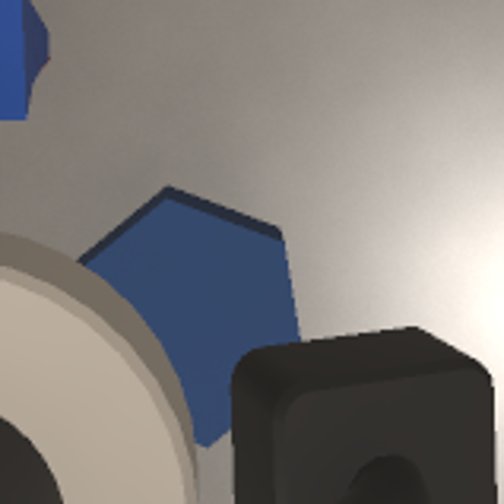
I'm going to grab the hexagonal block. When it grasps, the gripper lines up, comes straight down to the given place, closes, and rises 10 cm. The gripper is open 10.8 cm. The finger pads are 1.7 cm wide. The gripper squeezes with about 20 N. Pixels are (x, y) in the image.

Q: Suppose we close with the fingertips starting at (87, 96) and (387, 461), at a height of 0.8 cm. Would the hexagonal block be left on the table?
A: No
